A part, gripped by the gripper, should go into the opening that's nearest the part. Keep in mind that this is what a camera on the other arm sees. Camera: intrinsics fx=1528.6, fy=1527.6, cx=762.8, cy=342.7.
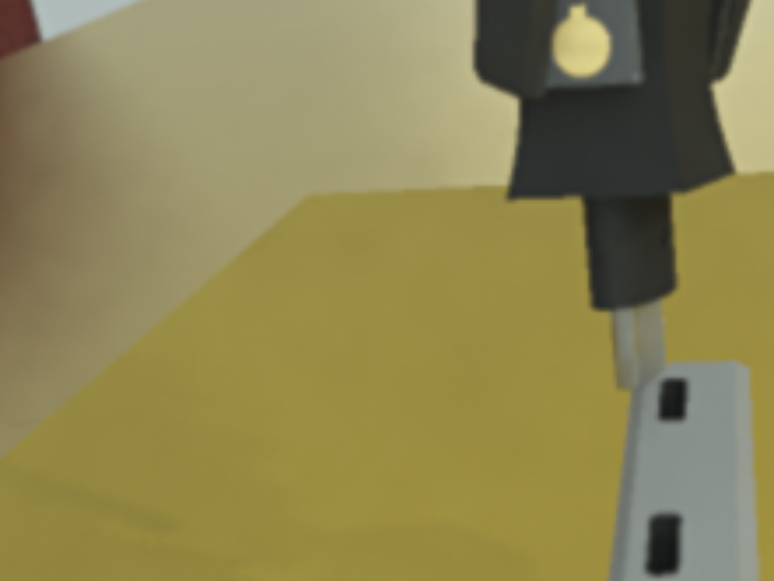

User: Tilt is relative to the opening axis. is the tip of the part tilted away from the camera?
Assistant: no

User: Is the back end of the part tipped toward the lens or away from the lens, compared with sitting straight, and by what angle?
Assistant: Away from the lens, 13°

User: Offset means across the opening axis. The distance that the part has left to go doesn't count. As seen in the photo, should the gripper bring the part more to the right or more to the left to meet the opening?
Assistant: It should bring it more to the right.
